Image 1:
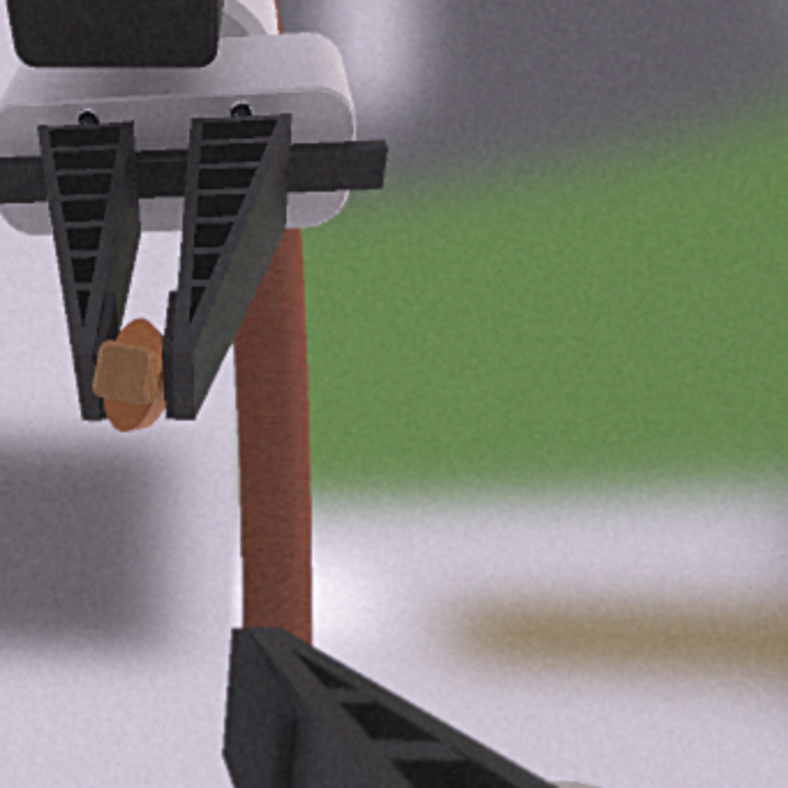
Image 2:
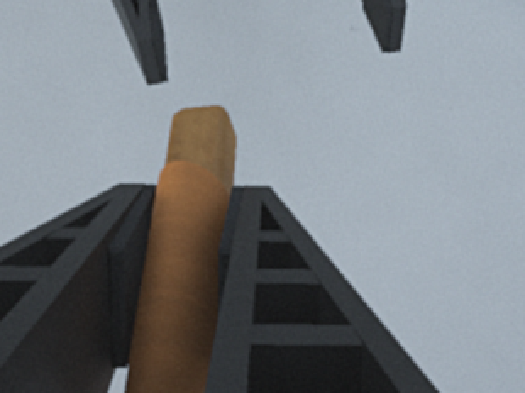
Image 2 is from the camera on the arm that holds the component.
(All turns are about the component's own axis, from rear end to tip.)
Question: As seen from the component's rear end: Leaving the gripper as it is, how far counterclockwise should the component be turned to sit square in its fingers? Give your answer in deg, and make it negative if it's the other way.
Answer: -11

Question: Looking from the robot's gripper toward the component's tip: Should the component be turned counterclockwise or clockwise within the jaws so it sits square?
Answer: Clockwise

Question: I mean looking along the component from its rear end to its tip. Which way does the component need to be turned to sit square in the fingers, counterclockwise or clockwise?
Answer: Clockwise
